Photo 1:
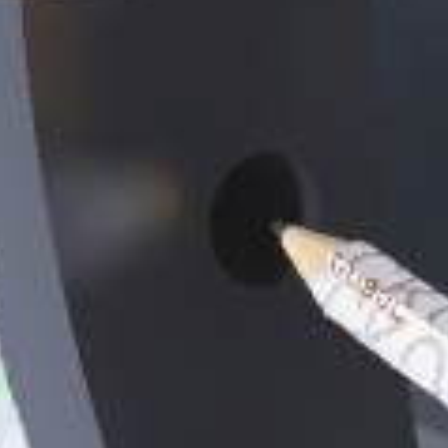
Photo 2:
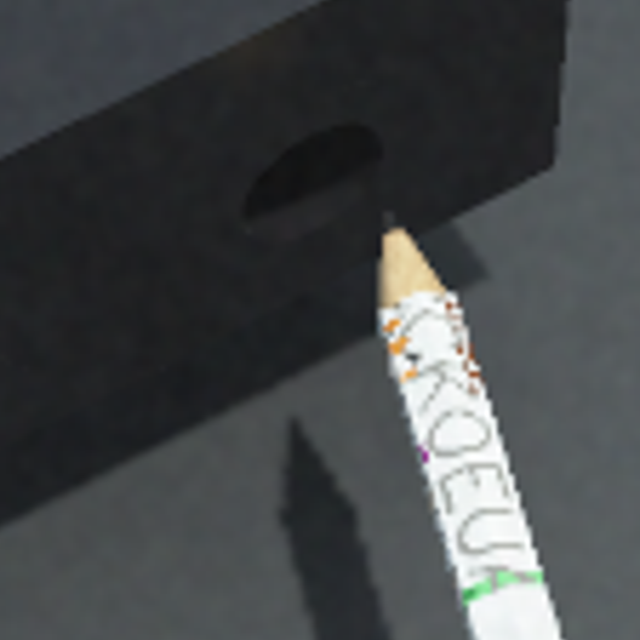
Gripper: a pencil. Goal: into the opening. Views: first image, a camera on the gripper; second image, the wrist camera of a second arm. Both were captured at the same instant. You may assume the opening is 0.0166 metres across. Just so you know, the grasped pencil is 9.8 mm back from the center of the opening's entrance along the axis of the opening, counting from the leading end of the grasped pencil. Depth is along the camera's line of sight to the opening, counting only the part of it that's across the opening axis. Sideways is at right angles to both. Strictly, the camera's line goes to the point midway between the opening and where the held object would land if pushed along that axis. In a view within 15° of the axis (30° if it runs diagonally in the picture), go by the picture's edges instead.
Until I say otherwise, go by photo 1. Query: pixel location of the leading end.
[275, 224]
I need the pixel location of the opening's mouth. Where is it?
[266, 220]
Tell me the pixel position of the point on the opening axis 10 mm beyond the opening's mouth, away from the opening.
[314, 237]
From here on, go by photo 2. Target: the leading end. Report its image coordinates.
[386, 213]
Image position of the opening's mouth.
[312, 184]
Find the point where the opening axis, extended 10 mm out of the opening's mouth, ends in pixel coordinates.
[362, 256]
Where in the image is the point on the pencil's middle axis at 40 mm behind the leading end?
[492, 565]
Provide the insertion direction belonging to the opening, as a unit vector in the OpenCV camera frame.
[-0.50, -0.80, 0.34]
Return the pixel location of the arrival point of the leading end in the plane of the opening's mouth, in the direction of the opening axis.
[336, 142]
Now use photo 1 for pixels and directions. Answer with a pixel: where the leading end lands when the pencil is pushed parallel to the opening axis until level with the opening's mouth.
[229, 207]
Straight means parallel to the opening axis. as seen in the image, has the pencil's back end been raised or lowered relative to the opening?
it's been lowered.
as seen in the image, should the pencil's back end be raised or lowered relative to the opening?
it should be raised.
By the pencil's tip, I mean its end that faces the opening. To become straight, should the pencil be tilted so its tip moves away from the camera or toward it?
It should be tilted so its tip moves away from the camera.
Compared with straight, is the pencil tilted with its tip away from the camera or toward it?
It's tilted with its tip toward the camera.
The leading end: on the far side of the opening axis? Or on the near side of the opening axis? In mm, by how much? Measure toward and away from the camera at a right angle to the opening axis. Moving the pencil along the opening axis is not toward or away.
Near side, 6 mm
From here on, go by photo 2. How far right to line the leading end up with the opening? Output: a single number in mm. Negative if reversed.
-4
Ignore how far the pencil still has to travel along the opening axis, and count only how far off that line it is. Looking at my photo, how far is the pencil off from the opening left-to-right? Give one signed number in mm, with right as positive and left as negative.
+4 mm
